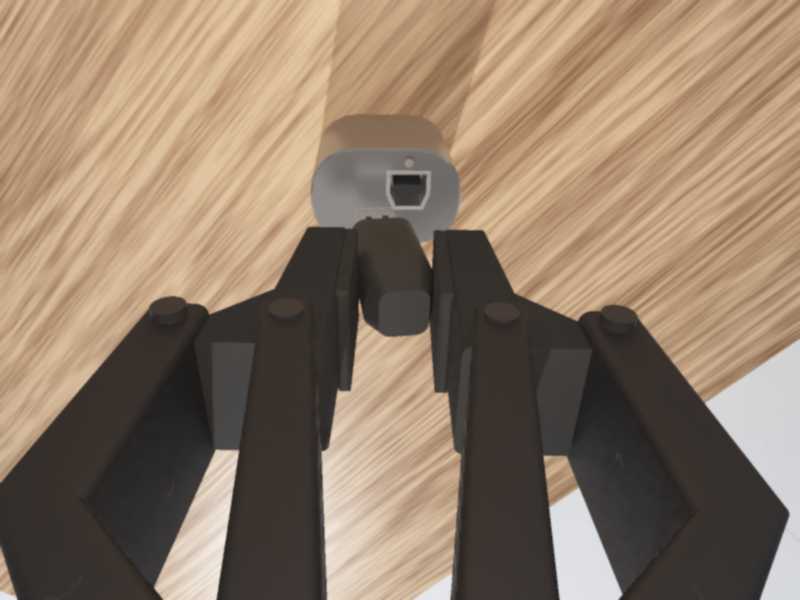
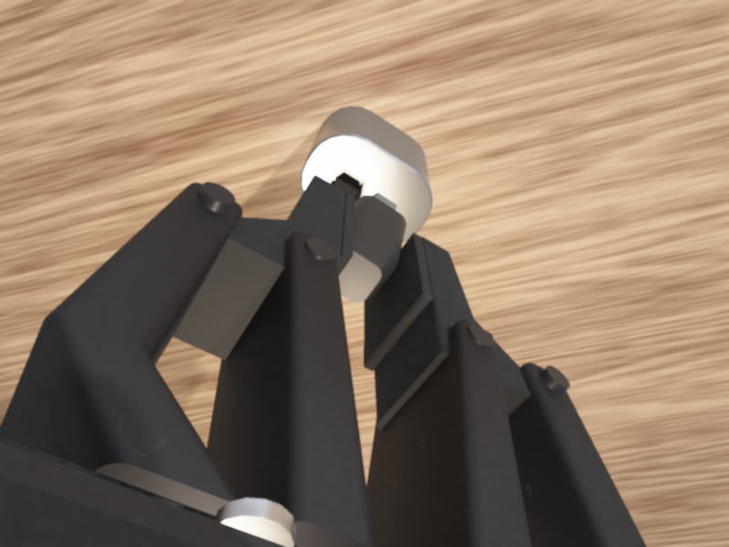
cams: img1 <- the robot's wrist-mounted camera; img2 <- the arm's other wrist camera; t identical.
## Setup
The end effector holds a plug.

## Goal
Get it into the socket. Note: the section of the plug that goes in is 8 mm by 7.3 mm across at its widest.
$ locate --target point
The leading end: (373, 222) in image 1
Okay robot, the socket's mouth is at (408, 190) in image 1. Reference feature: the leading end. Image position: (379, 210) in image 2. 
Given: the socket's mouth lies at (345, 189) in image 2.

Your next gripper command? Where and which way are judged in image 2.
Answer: Swing the plug's back end 6° right and 3° away from the camera, pivoting on its leading end. Shift the plug 9 mm left. Then guide it straight in.
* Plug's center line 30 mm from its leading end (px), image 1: (396, 291)
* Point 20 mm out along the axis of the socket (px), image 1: (414, 226)
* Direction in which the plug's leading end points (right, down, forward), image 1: [-0.17, -0.51, 0.84]
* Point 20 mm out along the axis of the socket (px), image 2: (339, 221)
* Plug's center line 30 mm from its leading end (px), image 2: (359, 260)
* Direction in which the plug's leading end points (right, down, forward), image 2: [0.15, -0.42, 0.89]
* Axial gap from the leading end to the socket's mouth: 10 mm
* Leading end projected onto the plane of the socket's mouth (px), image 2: (380, 194)
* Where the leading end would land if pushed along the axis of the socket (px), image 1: (373, 205)
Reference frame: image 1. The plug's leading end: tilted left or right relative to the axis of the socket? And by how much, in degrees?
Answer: Left, 7°
